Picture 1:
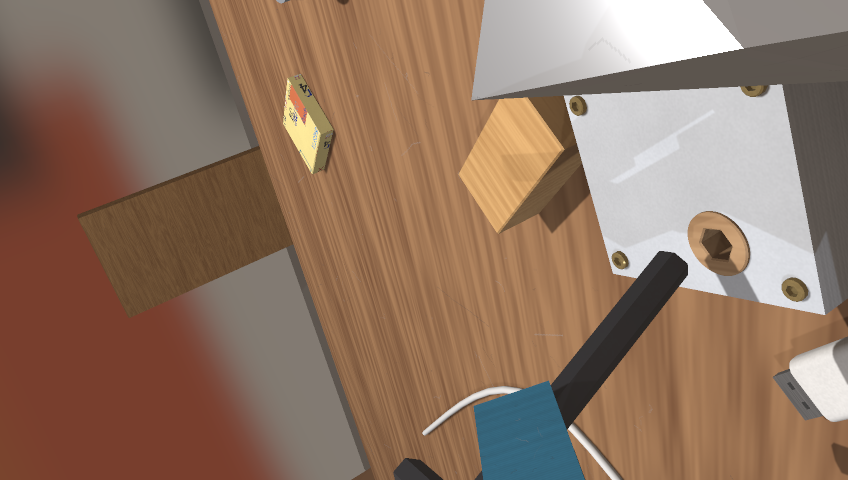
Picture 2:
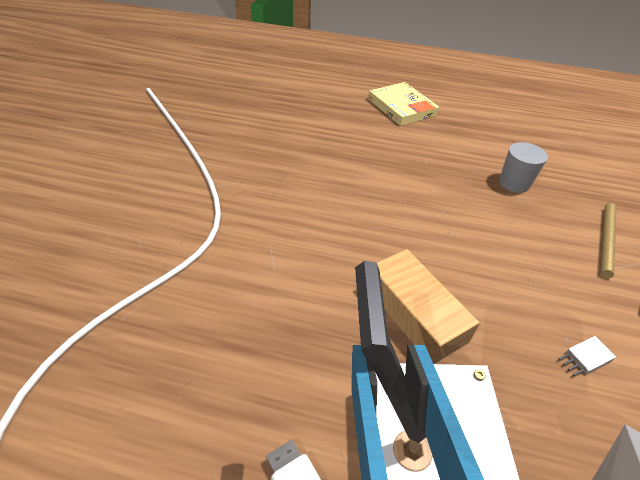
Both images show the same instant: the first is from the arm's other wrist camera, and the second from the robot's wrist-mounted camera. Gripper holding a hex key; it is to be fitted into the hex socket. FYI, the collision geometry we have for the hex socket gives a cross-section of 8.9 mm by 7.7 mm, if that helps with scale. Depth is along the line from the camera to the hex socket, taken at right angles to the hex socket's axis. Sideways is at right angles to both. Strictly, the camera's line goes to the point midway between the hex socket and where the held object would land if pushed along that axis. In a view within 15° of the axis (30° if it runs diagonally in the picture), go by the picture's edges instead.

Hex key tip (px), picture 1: (674, 261)
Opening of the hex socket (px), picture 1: (715, 245)
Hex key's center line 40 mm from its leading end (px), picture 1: (572, 389)
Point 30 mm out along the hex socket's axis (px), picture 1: (625, 300)
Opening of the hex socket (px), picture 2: (413, 449)
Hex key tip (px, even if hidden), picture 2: (417, 432)
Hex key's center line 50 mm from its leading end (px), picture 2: (392, 379)
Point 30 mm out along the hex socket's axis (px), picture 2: (428, 421)
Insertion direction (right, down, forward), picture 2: [-0.04, 0.70, 0.72]
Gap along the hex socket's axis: 10.6 mm
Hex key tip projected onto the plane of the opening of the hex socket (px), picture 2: (412, 441)
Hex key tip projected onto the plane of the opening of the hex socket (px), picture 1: (704, 243)

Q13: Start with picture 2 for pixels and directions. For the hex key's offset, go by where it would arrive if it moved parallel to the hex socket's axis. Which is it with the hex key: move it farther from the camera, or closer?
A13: Move it closer to the camera, 2.7 mm.

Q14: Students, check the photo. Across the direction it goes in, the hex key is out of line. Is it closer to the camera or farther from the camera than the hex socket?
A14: Farther

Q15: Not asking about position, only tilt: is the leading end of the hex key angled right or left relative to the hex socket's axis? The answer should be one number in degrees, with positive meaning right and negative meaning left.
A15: 17.0

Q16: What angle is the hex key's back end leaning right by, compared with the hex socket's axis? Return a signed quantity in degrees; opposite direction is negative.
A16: -17.0
